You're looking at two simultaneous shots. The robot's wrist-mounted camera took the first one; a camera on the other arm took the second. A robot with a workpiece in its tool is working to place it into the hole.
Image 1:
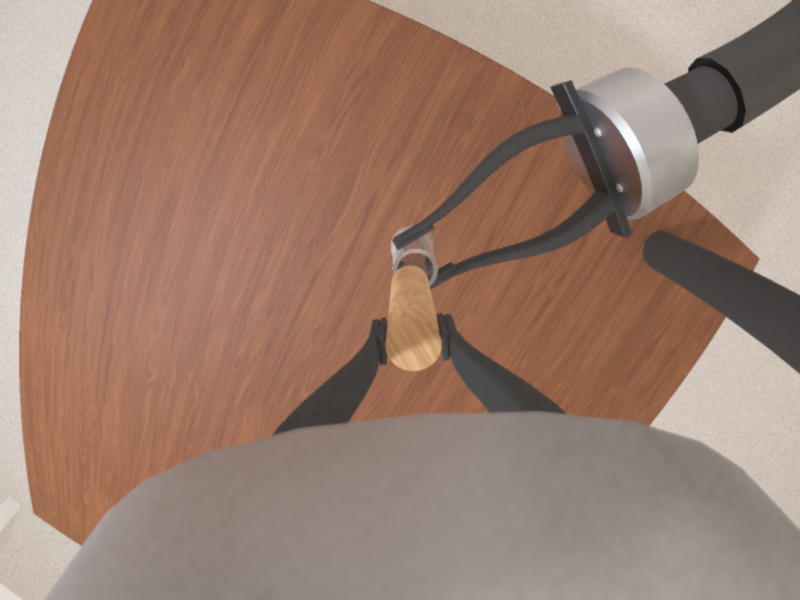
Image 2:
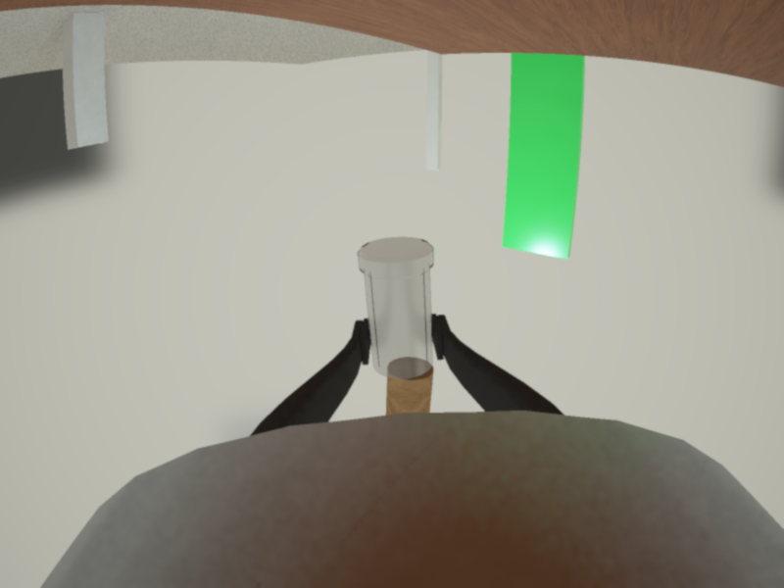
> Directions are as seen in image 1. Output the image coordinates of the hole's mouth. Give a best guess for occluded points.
(415, 270)
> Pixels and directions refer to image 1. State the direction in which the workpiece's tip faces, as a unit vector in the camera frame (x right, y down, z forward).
[0.00, -0.29, 0.96]
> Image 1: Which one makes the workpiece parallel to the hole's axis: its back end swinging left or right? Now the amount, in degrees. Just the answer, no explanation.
0°
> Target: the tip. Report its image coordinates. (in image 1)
(410, 283)
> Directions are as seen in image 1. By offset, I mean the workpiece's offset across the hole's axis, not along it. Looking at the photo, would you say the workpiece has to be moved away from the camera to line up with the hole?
No
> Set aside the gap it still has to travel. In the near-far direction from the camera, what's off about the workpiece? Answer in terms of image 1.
It's too far from the camera.
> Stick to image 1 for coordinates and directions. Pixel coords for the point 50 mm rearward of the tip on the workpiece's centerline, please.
(411, 316)
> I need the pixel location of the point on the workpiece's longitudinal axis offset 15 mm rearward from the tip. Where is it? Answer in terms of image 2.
(408, 399)
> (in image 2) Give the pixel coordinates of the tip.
(410, 368)
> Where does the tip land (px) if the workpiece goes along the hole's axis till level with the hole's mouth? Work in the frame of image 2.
(409, 355)
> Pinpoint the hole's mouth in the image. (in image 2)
(402, 361)
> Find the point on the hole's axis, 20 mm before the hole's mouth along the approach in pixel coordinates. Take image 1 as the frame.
(416, 284)
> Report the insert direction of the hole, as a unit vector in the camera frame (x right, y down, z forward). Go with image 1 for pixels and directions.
[-0.01, -0.39, 0.92]
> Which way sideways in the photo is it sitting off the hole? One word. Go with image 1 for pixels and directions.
left
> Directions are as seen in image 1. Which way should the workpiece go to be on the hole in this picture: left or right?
right
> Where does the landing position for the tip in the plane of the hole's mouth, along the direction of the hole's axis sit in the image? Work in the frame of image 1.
(409, 279)
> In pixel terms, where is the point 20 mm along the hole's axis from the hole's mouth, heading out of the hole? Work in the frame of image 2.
(405, 403)
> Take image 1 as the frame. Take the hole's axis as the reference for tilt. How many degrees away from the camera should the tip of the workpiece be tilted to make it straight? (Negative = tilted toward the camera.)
-6°
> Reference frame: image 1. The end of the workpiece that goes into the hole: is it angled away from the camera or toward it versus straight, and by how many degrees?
Away from the camera, 6°
